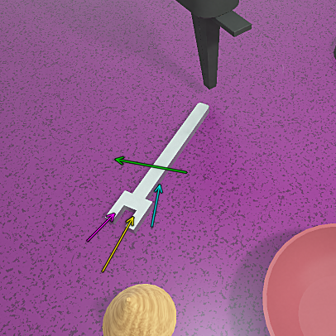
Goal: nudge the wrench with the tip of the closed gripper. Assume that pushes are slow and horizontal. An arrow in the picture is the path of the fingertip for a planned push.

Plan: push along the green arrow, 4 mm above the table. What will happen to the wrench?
It slides, and turns clockwise by about 25° (seen from above).
